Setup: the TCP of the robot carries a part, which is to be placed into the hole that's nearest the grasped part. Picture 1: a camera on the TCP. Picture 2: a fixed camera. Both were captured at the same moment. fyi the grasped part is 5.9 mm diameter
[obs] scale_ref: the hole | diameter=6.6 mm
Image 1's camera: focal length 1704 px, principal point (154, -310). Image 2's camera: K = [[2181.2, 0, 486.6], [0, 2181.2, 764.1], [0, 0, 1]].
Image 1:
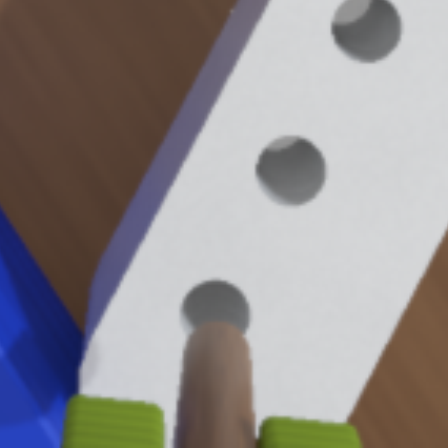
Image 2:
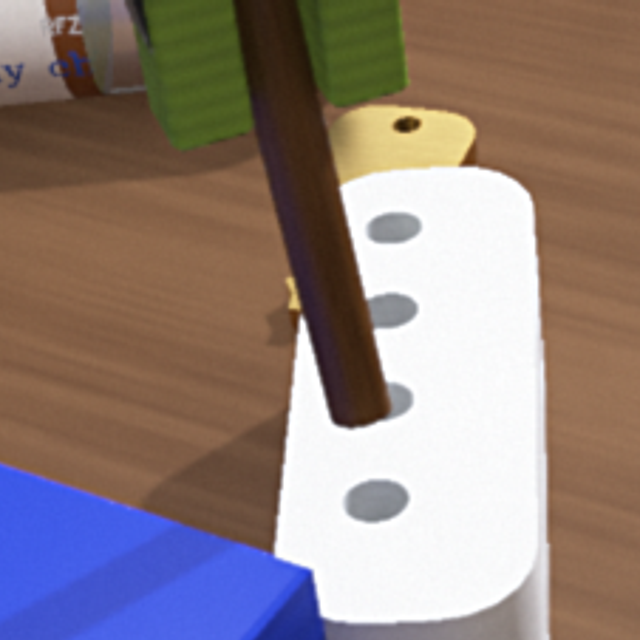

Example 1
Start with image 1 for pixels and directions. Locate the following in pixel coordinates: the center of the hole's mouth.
(215, 315)

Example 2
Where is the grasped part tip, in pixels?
(217, 356)

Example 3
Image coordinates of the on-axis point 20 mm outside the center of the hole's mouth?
(223, 398)

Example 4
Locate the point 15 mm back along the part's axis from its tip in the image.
(215, 400)

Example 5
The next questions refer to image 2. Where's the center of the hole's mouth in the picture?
(375, 500)

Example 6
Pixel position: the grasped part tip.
(360, 411)

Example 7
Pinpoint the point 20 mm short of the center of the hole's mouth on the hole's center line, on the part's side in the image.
(350, 326)

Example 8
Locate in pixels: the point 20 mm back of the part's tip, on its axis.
(311, 212)

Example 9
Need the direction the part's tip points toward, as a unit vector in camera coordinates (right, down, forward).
[0.17, 0.73, 0.66]

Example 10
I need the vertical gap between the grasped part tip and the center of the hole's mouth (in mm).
10.7

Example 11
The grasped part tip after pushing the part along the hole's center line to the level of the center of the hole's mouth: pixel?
(373, 501)

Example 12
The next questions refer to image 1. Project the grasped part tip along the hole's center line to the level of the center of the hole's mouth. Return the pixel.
(212, 315)

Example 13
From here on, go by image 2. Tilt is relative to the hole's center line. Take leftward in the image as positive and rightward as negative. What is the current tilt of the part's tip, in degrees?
-5°

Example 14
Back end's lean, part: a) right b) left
b

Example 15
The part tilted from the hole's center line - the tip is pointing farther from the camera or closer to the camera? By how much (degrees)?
6 degrees closer

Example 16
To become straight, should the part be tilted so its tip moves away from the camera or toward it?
It should be tilted so its tip moves away from the camera.
